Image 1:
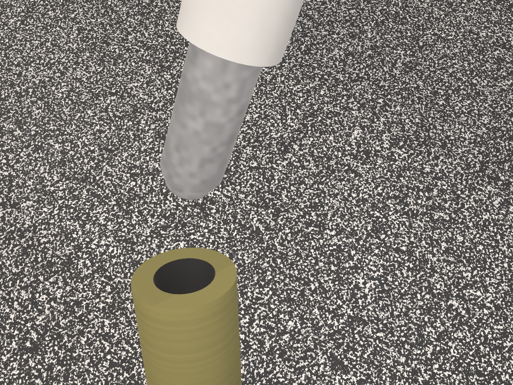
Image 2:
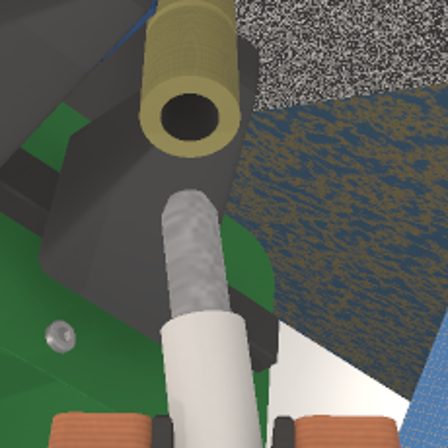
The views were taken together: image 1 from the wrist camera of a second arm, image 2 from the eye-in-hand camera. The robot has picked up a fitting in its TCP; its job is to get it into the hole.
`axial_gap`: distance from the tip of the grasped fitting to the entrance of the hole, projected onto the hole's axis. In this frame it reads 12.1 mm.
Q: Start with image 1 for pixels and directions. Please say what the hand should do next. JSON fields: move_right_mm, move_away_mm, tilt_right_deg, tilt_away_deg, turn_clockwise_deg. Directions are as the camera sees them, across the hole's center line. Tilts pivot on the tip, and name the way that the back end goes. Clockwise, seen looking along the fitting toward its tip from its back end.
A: {"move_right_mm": -1.1, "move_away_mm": 2.2, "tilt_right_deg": -17, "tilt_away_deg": 15, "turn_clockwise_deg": 0}
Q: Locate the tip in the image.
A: [186, 186]
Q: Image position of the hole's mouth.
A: [184, 275]
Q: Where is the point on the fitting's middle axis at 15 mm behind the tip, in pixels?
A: [229, 44]
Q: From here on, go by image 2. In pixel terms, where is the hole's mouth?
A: [189, 117]
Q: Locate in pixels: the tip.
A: [187, 198]
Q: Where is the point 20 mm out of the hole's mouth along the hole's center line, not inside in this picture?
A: [187, 229]
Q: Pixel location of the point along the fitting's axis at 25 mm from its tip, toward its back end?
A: [213, 417]
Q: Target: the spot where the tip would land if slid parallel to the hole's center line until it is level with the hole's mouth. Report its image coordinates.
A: [188, 134]
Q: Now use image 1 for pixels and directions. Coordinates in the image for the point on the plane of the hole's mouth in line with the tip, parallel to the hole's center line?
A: [195, 285]
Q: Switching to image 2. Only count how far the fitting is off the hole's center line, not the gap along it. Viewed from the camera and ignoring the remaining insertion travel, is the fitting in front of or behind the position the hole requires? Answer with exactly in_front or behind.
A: behind
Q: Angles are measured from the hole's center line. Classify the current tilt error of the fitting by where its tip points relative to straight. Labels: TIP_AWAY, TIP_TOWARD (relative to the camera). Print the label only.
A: TIP_TOWARD
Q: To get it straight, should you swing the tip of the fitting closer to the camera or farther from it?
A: farther
